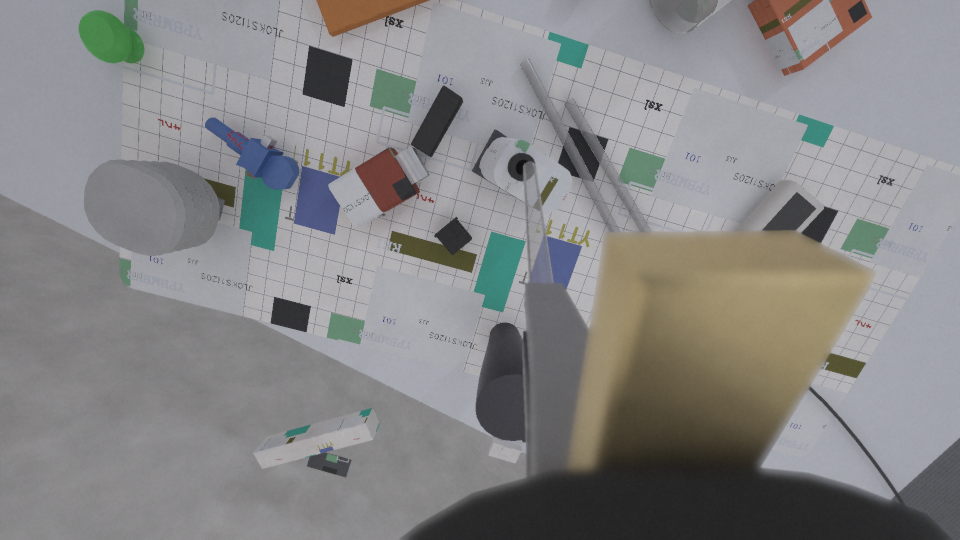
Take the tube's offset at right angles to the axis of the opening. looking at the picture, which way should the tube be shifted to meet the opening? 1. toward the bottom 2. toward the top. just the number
1
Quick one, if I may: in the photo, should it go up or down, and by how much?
Down, 1.0 mm
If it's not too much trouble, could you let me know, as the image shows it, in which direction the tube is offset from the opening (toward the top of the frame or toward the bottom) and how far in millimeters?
Toward the top of the frame, 1.0 mm
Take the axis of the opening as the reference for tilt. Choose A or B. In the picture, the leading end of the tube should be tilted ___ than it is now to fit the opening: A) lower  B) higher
A
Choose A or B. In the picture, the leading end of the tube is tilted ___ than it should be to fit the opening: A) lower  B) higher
B
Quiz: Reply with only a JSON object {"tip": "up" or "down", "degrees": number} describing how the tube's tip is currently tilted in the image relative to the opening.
{"tip": "up", "degrees": 17}
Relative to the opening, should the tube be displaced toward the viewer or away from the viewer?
Away from the viewer
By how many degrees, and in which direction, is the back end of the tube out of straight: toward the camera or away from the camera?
15°, toward the camera
